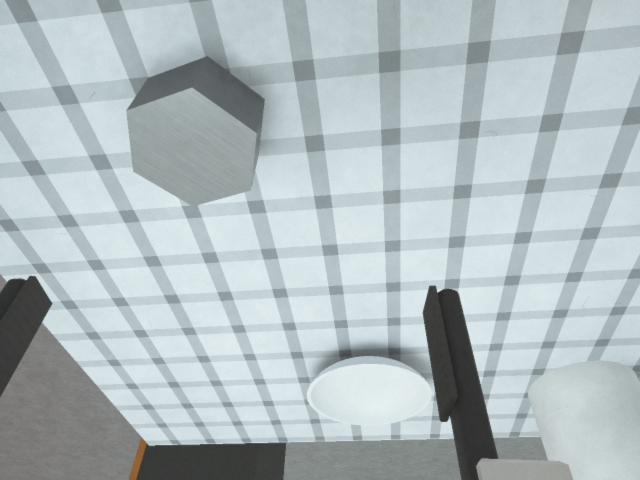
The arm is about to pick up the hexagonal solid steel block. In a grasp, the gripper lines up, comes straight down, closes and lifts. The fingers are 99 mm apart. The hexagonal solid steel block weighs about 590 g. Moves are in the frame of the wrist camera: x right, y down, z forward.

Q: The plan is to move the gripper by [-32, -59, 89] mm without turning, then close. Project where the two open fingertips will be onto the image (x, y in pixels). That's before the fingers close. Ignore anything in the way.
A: [89, 136] and [308, 140]

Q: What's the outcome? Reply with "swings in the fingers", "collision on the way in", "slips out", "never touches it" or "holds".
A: holds

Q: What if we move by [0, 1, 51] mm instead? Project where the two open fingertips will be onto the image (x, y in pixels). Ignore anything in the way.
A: [125, 278] and [394, 285]

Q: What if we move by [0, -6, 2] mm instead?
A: [49, 265] and [423, 274]

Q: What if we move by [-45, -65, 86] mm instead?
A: [57, 122] and [279, 126]

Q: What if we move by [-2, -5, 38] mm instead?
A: [104, 264] and [395, 271]

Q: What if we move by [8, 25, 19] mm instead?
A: [107, 365] and [436, 374]

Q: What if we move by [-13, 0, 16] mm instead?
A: [34, 283] and [369, 291]

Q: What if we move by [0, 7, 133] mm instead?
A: [188, 276] and [370, 281]
